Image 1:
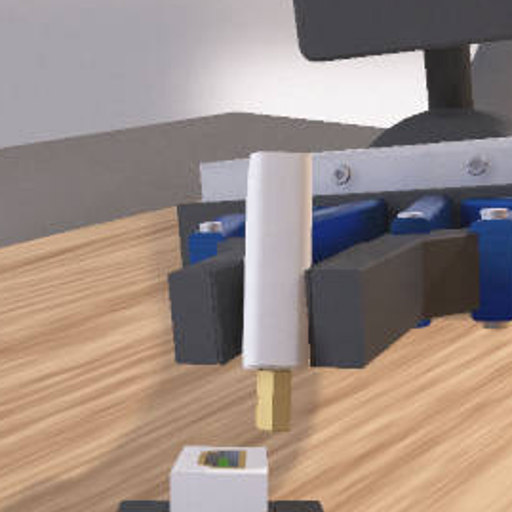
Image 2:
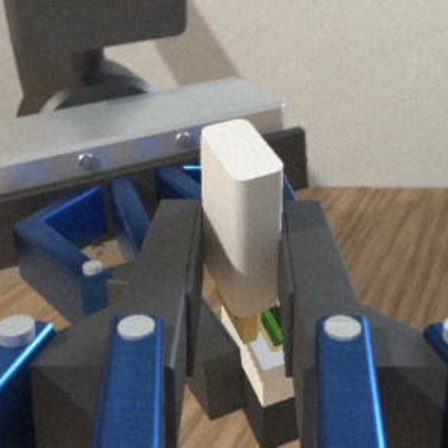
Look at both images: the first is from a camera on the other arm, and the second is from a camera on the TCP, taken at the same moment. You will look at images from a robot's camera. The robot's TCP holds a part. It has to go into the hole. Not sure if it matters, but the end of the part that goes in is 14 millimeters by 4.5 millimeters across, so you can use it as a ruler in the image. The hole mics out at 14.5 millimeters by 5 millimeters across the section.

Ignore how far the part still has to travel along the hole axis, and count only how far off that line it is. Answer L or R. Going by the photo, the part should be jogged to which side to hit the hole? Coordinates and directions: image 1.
L

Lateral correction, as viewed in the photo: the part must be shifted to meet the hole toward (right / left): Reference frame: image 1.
Left

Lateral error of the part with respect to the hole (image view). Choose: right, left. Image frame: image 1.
Right

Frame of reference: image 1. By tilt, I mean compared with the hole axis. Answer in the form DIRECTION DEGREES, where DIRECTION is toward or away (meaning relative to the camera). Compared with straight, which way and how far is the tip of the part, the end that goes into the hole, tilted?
toward 4

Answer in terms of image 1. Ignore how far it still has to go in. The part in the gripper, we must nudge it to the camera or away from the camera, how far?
To the camera, 1.1 mm.

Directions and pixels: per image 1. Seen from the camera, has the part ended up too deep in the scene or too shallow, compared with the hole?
Too deep

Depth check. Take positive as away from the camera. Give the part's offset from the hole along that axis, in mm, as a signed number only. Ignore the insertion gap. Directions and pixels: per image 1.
+1.1
